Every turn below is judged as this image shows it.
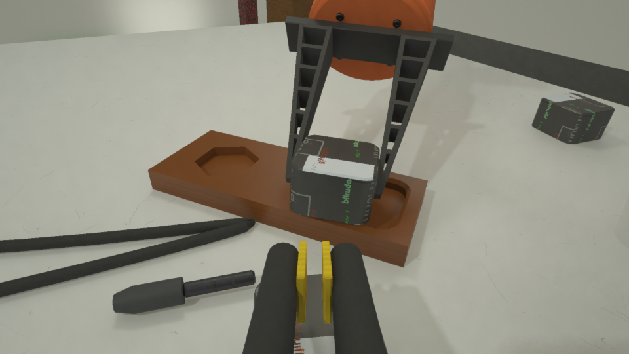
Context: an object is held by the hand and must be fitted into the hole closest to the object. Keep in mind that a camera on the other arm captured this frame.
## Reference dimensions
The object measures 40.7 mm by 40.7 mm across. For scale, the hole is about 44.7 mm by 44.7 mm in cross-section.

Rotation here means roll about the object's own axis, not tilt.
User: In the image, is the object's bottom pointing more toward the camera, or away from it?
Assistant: Away

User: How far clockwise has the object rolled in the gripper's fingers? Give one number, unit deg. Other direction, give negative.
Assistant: -2
